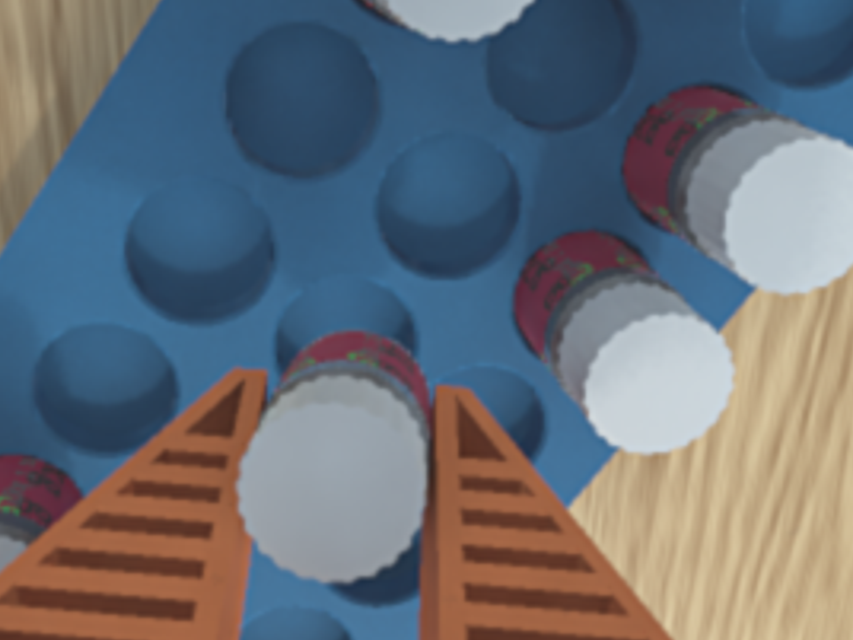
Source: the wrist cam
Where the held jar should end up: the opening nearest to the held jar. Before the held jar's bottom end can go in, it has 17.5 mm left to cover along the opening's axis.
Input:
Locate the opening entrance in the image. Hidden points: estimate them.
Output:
(345, 345)
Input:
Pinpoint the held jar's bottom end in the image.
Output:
(356, 399)
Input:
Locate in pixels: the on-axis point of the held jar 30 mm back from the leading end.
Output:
(338, 465)
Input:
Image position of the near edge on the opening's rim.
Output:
(330, 280)
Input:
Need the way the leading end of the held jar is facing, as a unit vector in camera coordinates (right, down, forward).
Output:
[0.07, -0.19, 0.98]
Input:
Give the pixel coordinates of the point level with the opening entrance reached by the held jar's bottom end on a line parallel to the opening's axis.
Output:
(344, 351)
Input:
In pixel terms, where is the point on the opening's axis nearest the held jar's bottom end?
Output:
(357, 392)
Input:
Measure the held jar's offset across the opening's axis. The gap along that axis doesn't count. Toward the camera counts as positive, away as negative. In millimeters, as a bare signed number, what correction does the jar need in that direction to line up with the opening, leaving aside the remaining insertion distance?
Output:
1
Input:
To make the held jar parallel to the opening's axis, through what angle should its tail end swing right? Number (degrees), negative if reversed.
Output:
7
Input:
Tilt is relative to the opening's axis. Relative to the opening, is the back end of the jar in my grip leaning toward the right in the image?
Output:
No
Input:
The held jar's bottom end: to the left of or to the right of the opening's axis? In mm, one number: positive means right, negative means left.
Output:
0
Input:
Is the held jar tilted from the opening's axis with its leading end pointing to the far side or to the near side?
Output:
Far side
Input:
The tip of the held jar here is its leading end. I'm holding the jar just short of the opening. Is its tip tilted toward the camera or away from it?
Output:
Away from the camera.
